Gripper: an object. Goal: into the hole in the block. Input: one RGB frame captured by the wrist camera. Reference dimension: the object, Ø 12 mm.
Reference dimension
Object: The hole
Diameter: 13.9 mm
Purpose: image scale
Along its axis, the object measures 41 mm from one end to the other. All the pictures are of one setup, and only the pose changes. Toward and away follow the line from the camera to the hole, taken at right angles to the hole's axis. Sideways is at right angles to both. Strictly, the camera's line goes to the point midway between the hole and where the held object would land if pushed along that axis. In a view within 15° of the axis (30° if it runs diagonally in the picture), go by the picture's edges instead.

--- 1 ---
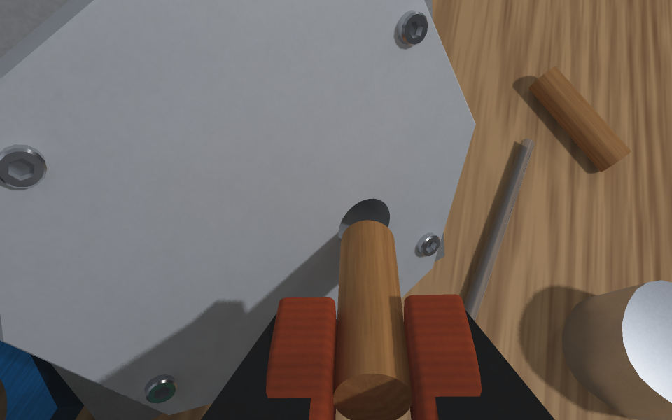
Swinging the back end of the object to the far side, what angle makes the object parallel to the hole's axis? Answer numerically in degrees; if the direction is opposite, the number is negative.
20
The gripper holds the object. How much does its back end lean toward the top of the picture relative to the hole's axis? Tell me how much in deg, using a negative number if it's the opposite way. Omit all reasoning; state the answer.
-25
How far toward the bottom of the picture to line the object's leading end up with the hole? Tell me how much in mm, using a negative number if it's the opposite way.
-2.3
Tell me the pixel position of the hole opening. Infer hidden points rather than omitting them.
[364, 226]
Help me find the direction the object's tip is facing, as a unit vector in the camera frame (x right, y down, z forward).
[0.04, -0.53, 0.85]

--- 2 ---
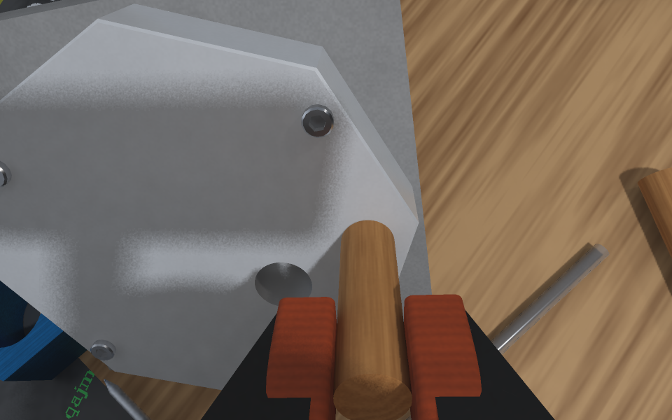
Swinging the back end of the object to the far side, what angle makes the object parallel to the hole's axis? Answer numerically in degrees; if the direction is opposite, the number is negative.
0
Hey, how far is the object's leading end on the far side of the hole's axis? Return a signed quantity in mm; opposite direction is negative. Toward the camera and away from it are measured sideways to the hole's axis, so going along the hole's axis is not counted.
-15.2
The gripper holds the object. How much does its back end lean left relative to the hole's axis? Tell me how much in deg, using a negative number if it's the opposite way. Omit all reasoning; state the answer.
0
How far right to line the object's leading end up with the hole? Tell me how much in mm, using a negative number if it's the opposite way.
-18.3
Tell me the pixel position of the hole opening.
[283, 285]
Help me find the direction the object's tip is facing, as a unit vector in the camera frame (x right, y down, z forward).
[0.04, -0.53, 0.85]

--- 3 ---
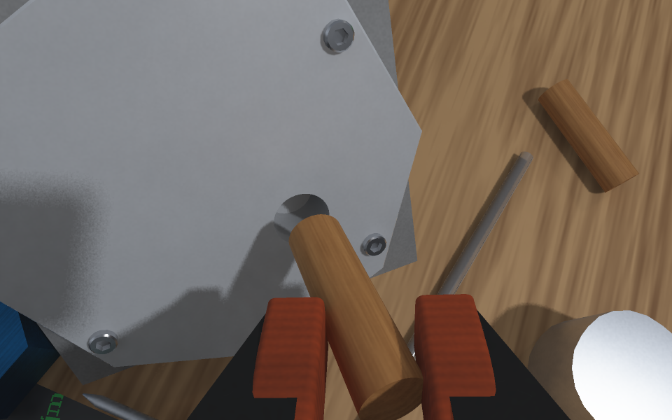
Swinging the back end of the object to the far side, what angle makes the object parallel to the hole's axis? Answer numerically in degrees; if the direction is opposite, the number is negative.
-8
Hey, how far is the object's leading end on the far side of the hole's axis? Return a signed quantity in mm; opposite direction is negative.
-2.6
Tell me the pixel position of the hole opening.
[302, 219]
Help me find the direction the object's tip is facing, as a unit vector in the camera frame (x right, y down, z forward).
[-0.33, -0.59, 0.74]

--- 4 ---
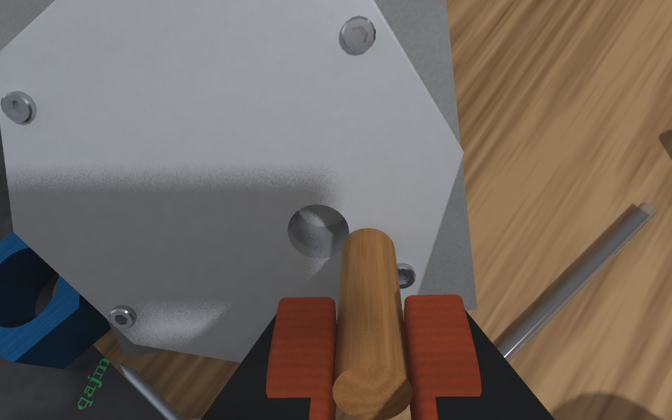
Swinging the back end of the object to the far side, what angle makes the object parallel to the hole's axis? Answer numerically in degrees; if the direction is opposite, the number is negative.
0
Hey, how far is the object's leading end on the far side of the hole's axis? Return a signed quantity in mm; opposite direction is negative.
3.6
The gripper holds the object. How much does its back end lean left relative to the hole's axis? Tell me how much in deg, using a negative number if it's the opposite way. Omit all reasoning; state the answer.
0
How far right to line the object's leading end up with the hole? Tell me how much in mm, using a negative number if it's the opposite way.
-11.5
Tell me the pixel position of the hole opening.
[318, 232]
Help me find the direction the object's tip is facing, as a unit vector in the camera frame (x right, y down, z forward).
[0.05, -0.44, 0.90]

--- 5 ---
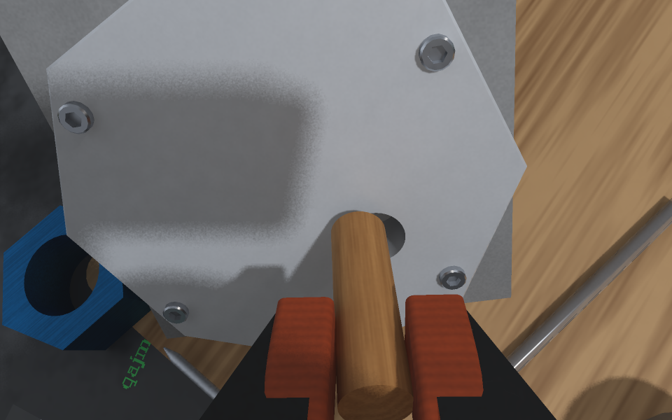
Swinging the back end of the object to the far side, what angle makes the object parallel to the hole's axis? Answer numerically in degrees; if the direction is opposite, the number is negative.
-5
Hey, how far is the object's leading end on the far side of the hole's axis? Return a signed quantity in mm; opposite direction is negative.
-3.7
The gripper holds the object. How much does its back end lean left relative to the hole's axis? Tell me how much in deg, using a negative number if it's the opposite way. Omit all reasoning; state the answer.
-2
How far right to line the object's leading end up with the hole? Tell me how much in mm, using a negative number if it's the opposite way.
3.7
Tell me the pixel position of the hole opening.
[375, 238]
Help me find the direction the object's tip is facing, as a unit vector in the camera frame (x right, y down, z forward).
[-0.03, -0.62, 0.79]

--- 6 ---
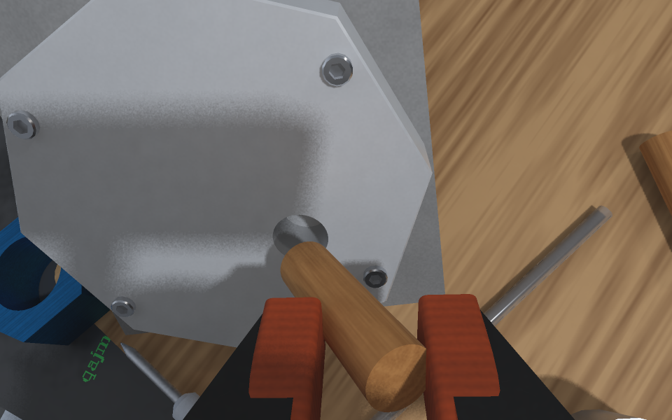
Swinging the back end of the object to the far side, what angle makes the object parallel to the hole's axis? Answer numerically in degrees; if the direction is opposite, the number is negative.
16
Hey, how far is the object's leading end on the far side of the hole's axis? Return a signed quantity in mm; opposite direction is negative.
-1.8
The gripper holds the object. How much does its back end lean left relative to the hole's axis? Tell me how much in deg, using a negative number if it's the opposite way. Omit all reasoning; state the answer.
-24
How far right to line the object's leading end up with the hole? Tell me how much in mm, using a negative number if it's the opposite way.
-2.3
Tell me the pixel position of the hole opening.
[300, 238]
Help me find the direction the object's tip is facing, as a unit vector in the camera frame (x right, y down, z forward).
[-0.40, -0.32, 0.86]

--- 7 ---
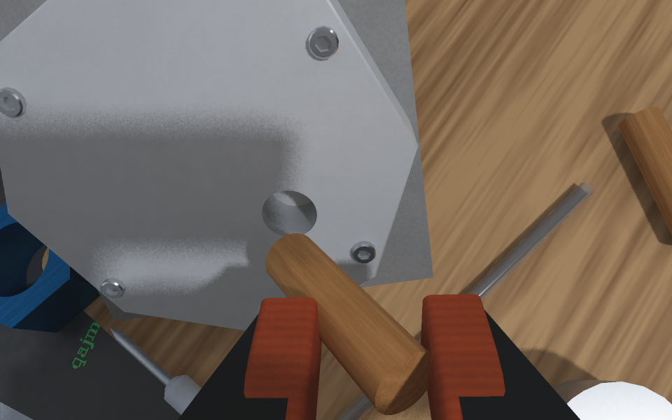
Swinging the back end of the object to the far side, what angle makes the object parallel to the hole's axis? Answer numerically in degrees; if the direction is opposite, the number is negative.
10
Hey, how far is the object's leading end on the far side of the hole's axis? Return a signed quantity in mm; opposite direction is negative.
-0.5
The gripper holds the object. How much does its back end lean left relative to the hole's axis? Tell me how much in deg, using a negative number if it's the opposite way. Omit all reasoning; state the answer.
-30
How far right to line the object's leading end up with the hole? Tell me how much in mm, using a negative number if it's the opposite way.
-1.8
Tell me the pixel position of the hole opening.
[289, 214]
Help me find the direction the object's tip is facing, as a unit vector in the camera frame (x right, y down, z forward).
[-0.51, -0.40, 0.76]

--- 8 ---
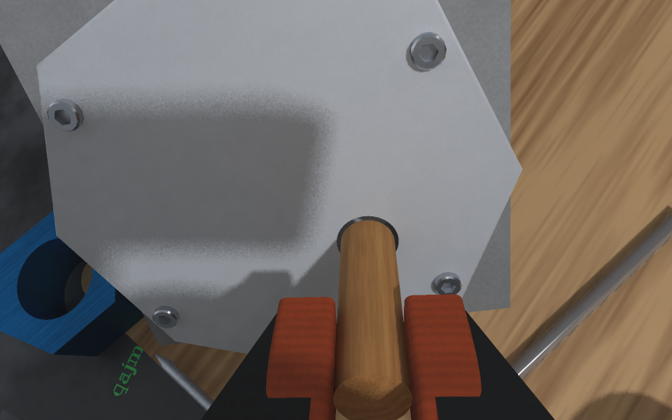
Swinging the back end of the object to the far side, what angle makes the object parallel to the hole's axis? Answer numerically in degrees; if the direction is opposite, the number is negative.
0
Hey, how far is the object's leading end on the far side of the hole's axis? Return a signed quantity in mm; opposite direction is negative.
0.0
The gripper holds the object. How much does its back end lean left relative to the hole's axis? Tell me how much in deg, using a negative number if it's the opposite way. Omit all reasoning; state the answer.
0
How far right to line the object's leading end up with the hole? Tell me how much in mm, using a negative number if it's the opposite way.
0.0
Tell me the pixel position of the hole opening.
[367, 242]
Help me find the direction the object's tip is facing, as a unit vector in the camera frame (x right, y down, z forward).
[0.04, -0.53, 0.85]
